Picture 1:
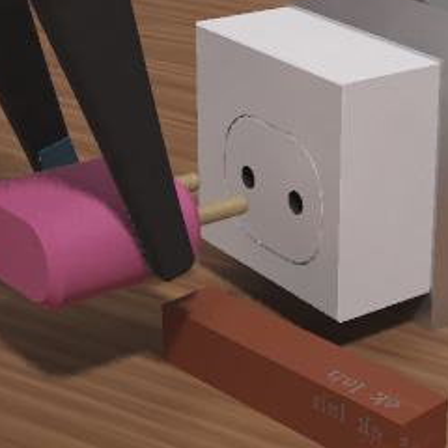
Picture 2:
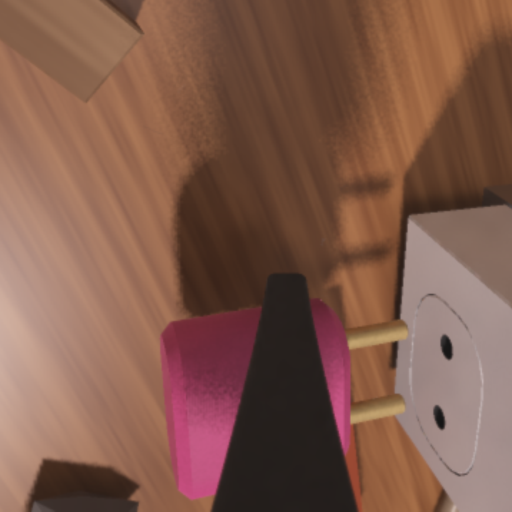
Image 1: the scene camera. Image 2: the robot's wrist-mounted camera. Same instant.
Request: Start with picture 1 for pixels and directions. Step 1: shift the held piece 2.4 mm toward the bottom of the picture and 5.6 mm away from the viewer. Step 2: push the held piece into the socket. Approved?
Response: Not yet. That move goes the wrong way. Move the held piece 2.4 mm toward the bottom of the picture and 5.6 mm toward the viewer. Then push it straight in.
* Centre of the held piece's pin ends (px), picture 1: (219, 192)
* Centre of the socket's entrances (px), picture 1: (271, 189)
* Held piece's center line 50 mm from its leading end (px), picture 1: (18, 246)
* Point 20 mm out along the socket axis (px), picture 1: (197, 209)
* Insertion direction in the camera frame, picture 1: [0.75, -0.20, 0.63]
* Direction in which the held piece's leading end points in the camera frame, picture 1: [0.73, -0.20, 0.65]
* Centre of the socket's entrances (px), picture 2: (442, 382)
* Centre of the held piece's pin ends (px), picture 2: (403, 366)
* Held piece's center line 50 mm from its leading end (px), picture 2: (179, 410)
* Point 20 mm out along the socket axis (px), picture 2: (361, 397)
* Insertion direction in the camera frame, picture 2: [0.96, -0.08, 0.27]
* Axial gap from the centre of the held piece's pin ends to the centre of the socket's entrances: 10.1 mm
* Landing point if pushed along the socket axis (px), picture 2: (444, 359)
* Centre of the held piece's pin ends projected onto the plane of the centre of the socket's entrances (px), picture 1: (256, 182)
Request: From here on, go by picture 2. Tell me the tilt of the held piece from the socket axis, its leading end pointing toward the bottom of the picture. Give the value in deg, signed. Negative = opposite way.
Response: -1.3
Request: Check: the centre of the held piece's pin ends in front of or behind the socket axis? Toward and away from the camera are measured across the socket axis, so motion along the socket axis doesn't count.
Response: In front
